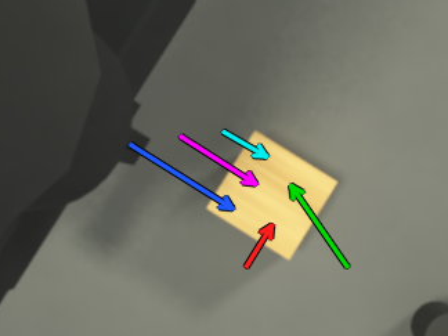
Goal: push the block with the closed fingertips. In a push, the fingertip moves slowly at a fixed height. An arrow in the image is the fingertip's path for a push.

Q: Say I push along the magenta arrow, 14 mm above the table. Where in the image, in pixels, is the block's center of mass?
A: (273, 195)

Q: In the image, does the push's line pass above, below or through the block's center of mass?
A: Through it

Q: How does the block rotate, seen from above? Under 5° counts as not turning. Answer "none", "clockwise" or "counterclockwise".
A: none
